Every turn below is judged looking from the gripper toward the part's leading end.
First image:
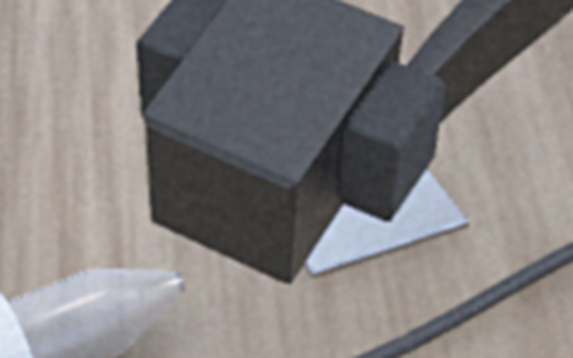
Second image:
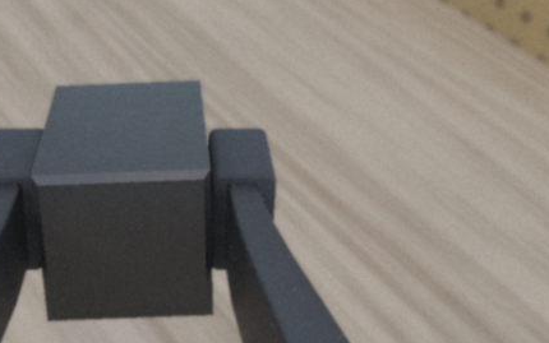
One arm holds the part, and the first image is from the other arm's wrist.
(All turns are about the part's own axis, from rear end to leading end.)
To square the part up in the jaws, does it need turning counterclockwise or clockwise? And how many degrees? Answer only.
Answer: Clockwise, 2°

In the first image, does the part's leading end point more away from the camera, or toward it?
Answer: Toward

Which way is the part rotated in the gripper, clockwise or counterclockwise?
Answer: Counterclockwise
